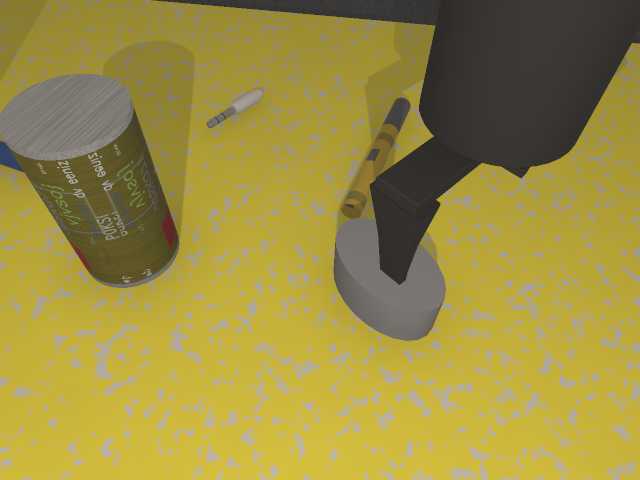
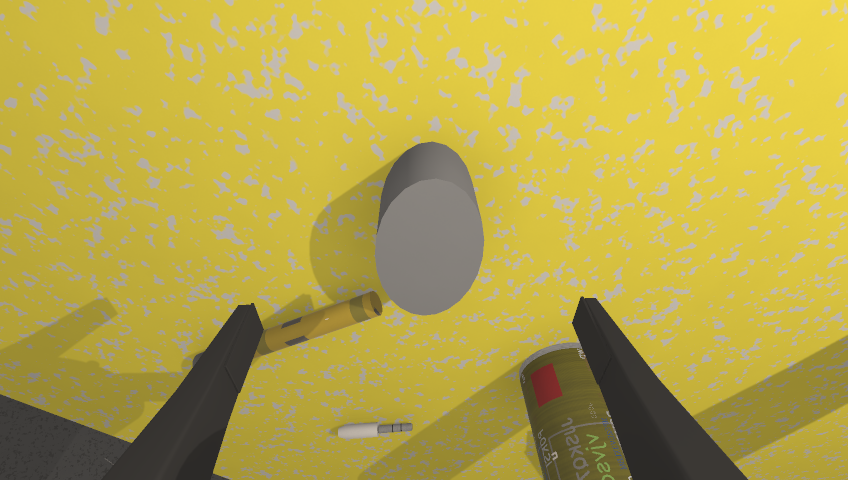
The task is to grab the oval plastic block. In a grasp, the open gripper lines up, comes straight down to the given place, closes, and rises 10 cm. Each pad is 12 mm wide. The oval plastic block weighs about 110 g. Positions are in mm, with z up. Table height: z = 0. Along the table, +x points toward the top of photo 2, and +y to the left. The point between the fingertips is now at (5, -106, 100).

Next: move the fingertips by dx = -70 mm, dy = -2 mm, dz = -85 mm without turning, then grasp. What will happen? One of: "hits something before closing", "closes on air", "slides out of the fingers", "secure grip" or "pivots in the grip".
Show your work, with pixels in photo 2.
Open fingertips: (338, 286) and (503, 283)
Their height above the table: 15 mm
Way in: clear.
The fingers overlap it by 22 mm from their tips.
They meet a corner or a slope.
That's too steep for friction to hold.
Answer: slides out of the fingers

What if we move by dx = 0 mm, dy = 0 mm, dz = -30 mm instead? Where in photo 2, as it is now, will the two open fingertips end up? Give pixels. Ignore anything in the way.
(284, 252) and (548, 247)

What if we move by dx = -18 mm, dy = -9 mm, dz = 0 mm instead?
(301, 352) and (591, 346)
